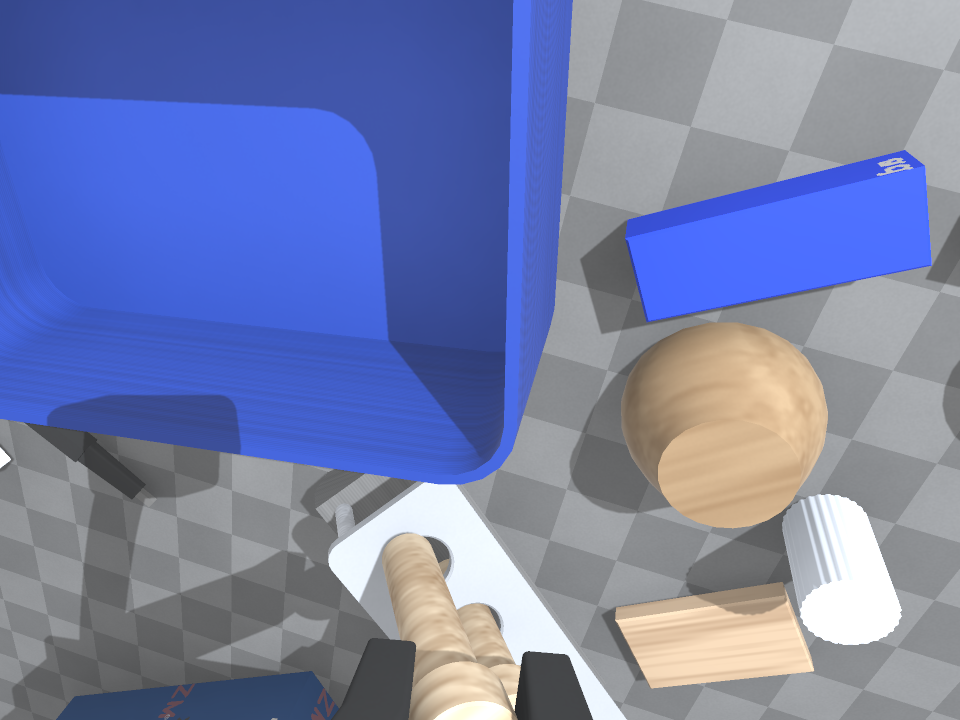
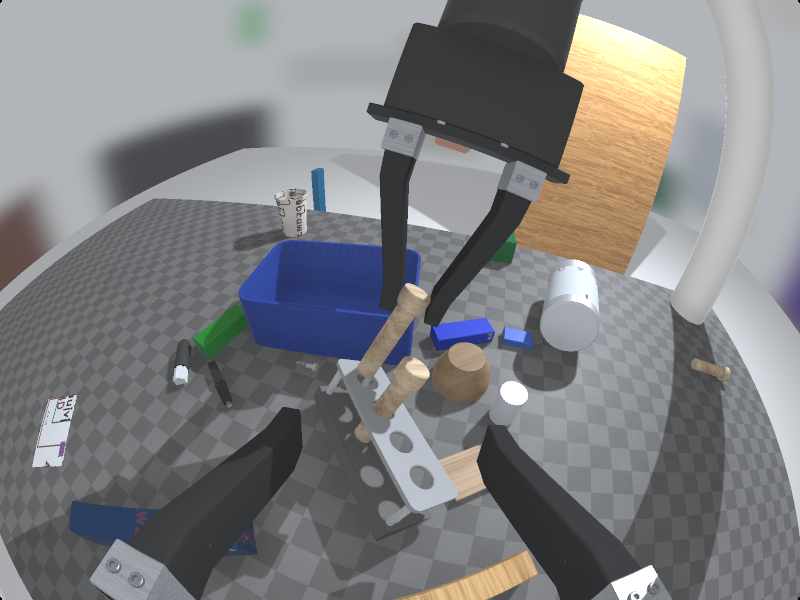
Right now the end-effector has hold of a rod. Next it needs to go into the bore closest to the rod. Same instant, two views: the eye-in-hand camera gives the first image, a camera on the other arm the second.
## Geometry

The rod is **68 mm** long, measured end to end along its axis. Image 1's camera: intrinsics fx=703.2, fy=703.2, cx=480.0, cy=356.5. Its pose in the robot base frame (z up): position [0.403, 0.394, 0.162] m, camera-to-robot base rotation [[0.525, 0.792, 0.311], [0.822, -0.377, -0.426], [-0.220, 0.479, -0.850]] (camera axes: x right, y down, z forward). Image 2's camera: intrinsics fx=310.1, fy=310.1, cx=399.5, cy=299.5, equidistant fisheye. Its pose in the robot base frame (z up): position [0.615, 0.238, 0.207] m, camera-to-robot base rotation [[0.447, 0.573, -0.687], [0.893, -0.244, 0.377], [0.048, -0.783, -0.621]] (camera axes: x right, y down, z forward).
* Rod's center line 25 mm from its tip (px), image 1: [424, 610]
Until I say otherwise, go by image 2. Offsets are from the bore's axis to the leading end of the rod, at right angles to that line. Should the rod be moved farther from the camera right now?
No
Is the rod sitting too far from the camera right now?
Yes
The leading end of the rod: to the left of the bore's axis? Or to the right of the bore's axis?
Left
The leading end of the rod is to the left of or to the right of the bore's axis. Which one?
Left
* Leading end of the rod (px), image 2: [365, 371]
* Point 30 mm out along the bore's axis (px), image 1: [444, 632]
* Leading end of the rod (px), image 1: [407, 557]
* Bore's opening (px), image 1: [421, 566]
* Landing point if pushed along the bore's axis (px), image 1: [406, 552]
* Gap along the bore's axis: 2.5 mm
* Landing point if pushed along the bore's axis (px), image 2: [363, 373]
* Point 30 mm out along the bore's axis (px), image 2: [390, 348]
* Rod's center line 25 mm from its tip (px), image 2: [383, 344]
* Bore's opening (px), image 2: [368, 380]
